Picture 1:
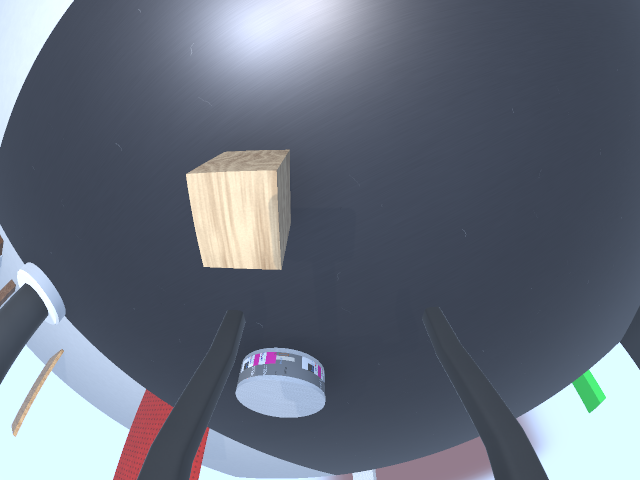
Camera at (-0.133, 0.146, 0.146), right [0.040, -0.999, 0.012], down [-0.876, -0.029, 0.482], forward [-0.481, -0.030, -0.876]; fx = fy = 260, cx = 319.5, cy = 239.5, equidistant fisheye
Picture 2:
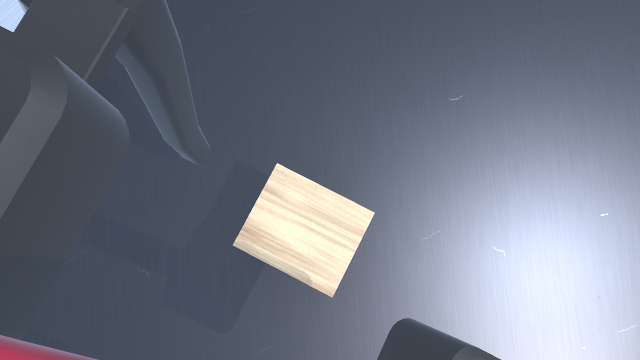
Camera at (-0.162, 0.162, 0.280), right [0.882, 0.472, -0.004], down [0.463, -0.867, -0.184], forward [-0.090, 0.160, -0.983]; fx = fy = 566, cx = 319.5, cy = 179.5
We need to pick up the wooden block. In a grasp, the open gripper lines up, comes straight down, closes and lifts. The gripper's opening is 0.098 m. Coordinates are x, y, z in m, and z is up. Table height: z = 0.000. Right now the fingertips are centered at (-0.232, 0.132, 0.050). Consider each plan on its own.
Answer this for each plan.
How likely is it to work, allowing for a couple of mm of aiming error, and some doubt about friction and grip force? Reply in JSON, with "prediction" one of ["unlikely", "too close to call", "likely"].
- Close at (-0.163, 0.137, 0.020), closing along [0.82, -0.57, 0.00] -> {"prediction": "unlikely"}
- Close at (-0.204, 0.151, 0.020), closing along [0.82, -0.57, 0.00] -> {"prediction": "unlikely"}
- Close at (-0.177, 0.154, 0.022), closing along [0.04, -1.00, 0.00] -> {"prediction": "likely"}
